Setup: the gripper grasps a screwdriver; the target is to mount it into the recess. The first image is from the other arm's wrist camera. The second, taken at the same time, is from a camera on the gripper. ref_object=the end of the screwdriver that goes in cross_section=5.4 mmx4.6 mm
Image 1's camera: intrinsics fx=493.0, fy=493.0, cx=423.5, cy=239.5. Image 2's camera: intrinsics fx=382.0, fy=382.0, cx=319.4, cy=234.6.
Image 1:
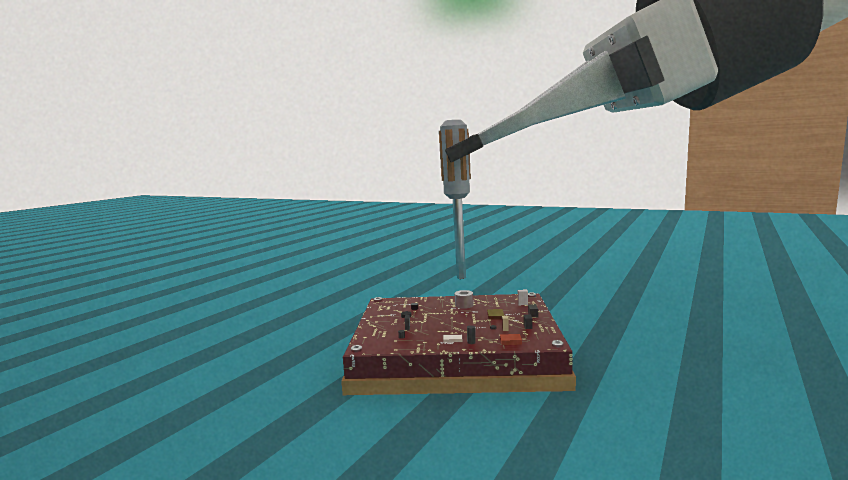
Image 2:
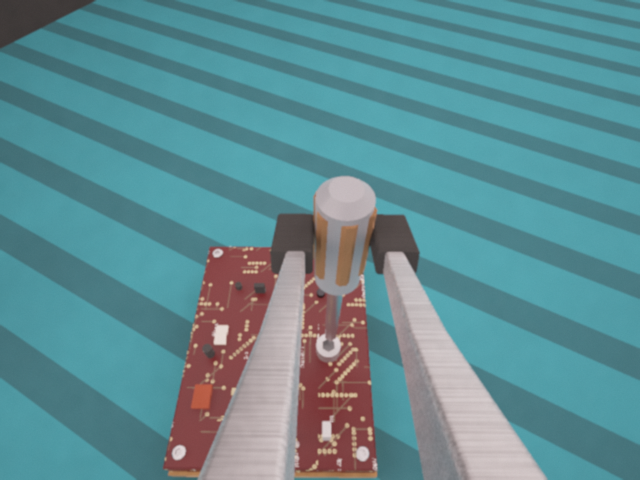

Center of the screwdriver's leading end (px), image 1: (461, 278)
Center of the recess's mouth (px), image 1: (463, 293)
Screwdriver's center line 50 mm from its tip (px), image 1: (456, 190)
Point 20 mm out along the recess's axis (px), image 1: (462, 259)
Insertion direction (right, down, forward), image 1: [0.05, 0.98, 0.20]
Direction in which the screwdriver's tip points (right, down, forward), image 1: [0.07, 0.98, 0.18]
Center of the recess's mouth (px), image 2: (328, 345)
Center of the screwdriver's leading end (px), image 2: (330, 335)
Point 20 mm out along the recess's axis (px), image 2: (329, 327)
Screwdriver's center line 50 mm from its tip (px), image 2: (337, 273)
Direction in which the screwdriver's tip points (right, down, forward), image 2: [-0.02, 0.60, 0.80]
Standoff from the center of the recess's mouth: 8.6 mm
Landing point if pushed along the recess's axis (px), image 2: (329, 342)
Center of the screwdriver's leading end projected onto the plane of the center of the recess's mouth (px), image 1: (462, 292)
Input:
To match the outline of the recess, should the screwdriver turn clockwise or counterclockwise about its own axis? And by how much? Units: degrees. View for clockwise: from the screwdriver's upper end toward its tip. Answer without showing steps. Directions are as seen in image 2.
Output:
0°
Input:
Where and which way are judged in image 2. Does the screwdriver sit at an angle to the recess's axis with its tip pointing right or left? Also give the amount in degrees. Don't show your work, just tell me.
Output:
Left, 1°
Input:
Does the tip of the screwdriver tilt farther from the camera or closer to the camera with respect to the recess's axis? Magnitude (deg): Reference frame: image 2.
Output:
Closer, 1°
